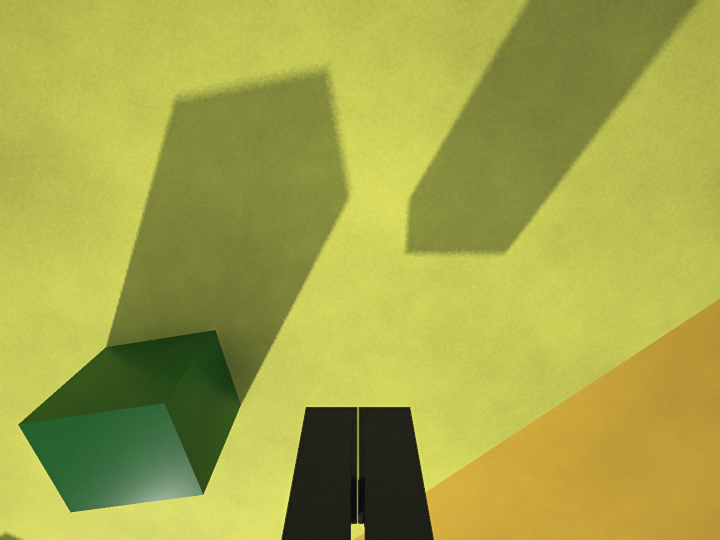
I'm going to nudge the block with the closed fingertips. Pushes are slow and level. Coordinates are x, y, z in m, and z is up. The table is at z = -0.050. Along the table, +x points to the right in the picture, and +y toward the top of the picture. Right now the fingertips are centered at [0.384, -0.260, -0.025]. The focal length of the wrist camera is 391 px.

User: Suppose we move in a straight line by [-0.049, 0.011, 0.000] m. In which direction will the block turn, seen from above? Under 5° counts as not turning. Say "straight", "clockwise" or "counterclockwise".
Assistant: counterclockwise

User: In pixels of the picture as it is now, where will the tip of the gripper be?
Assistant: [177, 395]

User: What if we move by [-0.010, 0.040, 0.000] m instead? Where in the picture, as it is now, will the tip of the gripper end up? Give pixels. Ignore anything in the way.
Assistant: [319, 299]

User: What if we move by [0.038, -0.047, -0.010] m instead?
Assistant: [466, 514]

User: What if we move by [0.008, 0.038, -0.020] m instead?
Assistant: [386, 277]
